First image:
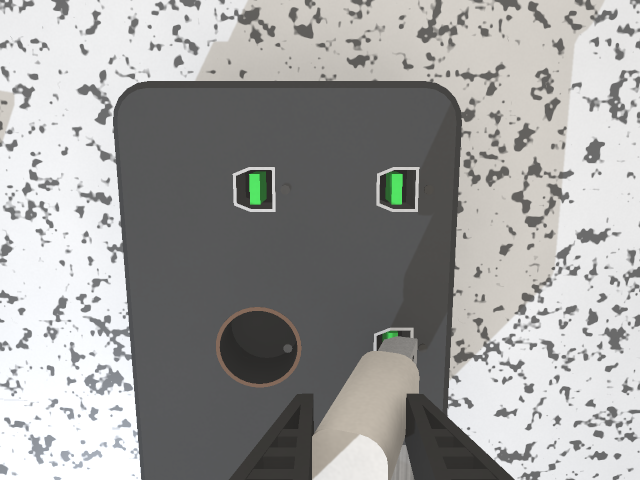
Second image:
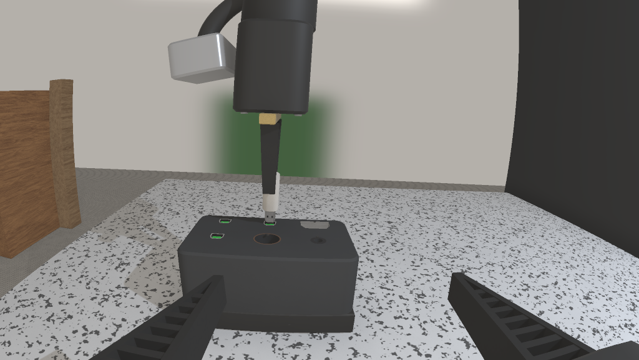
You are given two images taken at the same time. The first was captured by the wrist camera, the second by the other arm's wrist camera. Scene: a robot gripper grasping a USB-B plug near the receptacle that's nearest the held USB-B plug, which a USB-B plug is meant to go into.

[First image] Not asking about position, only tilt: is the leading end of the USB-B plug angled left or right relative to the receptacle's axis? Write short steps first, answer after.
Leading end at (400, 353)
30 mm back along its center line: (364, 429)
If it were straight, that would be at (427, 430)
The difference has a component of 59.4 px left
At about 6.17 px/mm, that's 59.4 / 6.17 = 9.6 mm
Its rear end leans asin(9.6 / 30) = 19° that way, so its leading end points right
Answer: Right
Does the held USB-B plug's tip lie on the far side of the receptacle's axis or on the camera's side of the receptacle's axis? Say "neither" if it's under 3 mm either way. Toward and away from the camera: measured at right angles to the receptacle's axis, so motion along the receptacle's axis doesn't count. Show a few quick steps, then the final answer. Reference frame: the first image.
The first image: leading end at (400, 353), receptacle at (393, 347)
The second image: leading end at (270, 219), receptacle at (269, 223)
Let g be the gap along the axis, d the offset away from the first image's camera, and s the offset to the right in the first image
s ≈ 1.1 mm
In the first image it looks 1.5 mm out along the axis: 0.41 g + 0.91 d - 0.01 s = 1.5
In the second image it looks 3.0 mm out along the axis: 0.93 g + 0.1 d + 0.34 s = 3.0
Solving: g = 2.8 mm, d = 0.4 mm
Answer: neither
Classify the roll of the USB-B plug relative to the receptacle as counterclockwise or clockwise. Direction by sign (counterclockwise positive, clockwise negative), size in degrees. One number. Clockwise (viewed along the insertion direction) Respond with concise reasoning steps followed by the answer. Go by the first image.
Across its leading end, its midline runs from (384, 350) to (417, 355)
Matched to the receptacle, that would run from (384, 350) to (417, 355)
So it's rolled about 0°
Answer: 0
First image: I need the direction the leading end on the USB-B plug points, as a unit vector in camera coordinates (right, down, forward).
[0.33, -0.20, 0.92]
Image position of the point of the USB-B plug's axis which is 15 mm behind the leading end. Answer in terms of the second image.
(270, 204)
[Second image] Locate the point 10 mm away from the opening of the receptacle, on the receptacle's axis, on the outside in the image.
(270, 211)
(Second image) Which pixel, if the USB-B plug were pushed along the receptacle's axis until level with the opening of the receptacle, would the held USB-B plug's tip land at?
(269, 222)
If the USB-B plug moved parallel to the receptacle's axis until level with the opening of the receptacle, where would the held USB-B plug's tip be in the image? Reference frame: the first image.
(398, 348)
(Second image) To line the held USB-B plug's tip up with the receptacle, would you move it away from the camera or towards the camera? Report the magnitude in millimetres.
1.2 mm towards
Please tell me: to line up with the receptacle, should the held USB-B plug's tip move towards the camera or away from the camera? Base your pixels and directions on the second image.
Towards
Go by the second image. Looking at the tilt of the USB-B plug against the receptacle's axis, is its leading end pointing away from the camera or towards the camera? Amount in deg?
19 degrees away
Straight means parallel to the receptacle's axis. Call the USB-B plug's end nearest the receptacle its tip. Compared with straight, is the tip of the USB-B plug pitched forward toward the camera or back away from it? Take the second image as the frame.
The tip is pitched back away from the camera.
